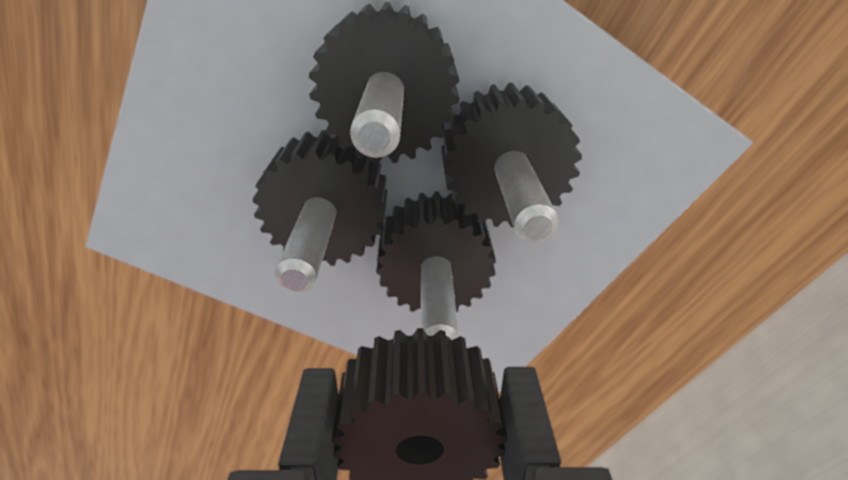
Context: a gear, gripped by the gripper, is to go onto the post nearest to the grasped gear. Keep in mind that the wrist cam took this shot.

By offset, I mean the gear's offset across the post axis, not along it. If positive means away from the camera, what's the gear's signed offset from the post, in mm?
+5.9 mm

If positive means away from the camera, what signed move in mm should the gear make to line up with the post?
-5.9 mm

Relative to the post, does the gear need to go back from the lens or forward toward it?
Forward toward the lens, 5.9 mm.

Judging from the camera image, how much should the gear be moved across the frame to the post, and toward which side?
6.7 mm toward the right

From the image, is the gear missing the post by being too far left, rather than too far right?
Yes
